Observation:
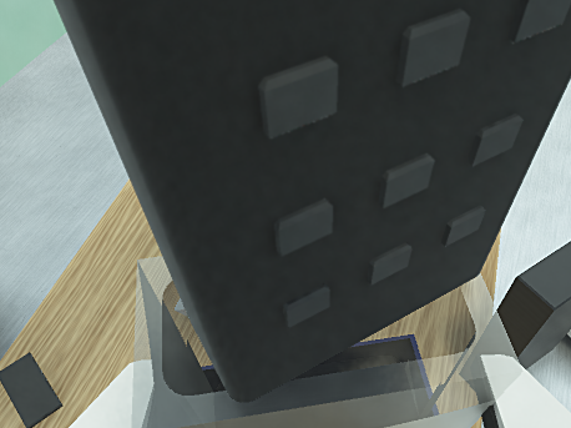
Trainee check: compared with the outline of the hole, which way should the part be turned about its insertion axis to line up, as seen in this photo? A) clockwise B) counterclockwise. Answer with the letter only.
A
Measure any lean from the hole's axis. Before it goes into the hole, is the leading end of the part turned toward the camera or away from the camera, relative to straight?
toward
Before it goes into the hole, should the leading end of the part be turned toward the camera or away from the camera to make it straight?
away
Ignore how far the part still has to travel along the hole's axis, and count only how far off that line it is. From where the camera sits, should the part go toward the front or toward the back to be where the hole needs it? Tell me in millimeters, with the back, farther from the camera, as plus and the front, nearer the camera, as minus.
-2 mm
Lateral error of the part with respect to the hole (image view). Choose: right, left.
Right
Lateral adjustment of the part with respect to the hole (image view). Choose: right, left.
Left
